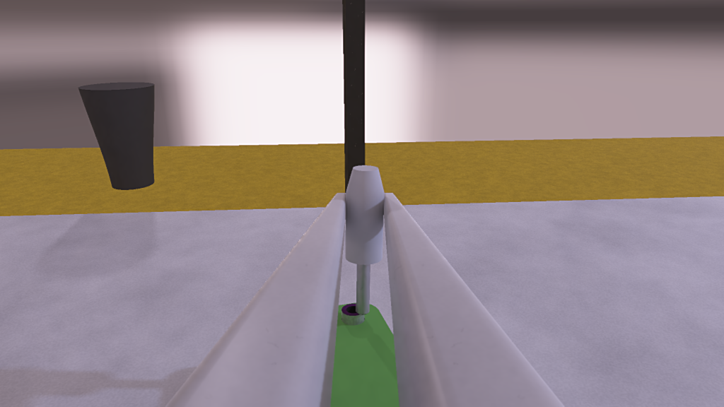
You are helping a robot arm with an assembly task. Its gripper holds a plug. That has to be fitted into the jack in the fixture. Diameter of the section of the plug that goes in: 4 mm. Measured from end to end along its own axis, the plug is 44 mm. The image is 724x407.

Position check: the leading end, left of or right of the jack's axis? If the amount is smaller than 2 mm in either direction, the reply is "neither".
right
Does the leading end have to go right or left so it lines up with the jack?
left
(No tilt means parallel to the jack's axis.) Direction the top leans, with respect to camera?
Away from the camera.
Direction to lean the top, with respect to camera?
Toward the camera.
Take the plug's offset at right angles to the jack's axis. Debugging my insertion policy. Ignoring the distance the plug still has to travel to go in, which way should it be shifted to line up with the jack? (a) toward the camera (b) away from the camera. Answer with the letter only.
b
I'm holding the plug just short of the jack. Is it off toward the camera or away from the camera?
It's off toward the camera.
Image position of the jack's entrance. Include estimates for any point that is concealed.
[353, 309]
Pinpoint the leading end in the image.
[362, 312]
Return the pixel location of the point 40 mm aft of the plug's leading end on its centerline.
[365, 183]
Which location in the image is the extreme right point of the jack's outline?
[360, 309]
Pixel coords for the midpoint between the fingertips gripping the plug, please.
[364, 200]
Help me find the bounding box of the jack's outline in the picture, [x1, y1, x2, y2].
[346, 306, 359, 313]
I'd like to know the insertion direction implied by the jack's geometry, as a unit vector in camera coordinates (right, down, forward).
[0.00, 0.94, 0.34]
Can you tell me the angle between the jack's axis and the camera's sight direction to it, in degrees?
58°
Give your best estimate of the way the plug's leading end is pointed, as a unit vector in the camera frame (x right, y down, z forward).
[-0.02, 0.96, 0.30]
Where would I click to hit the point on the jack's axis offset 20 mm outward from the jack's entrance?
[352, 249]
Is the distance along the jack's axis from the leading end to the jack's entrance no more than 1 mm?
yes
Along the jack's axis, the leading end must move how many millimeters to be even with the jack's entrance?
0 mm
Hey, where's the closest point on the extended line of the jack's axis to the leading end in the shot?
[353, 309]
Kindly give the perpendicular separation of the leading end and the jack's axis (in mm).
4 mm
